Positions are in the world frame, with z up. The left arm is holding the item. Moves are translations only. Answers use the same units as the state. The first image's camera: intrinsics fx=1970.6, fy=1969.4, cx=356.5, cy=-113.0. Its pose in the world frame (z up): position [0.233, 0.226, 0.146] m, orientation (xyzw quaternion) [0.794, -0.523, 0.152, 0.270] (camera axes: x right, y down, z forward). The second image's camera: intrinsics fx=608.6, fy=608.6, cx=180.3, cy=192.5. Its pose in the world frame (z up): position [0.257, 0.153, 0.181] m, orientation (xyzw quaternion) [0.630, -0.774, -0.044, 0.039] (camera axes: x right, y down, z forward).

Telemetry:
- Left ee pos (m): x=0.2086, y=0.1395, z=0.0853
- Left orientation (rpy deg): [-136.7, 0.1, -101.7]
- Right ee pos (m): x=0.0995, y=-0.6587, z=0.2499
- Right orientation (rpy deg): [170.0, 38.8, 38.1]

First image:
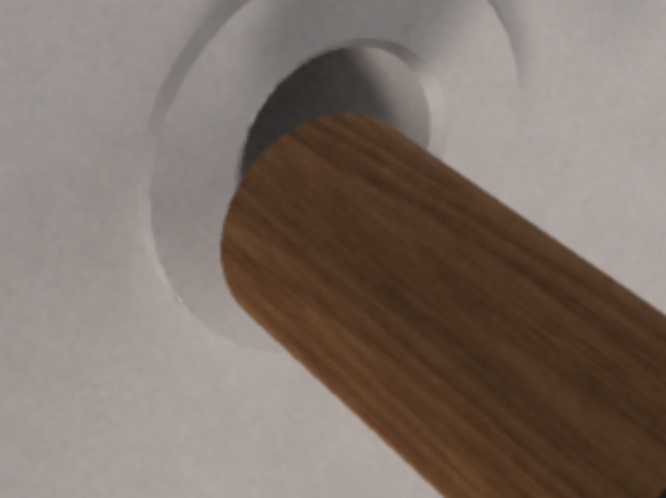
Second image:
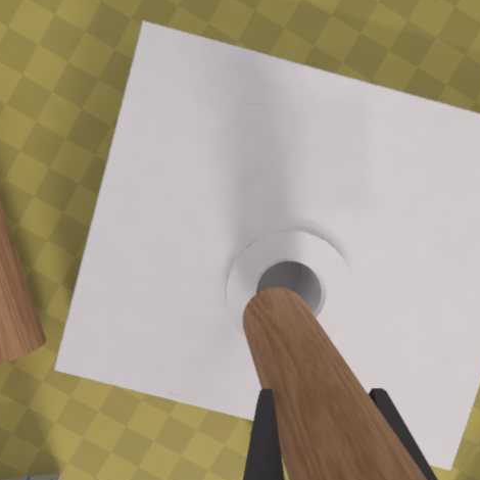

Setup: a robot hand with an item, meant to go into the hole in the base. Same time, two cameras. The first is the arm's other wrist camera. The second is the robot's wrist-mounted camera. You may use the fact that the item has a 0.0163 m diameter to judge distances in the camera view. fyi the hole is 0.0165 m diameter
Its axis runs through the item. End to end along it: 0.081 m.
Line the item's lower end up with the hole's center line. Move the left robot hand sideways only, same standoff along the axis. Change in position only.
x=0.0033, y=-0.0053, z=0.0000
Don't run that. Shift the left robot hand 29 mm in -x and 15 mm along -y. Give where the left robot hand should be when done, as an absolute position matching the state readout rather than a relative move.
x=0.1796, y=0.1245, z=0.0853
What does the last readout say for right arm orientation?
[170.0, 38.8, 38.1]
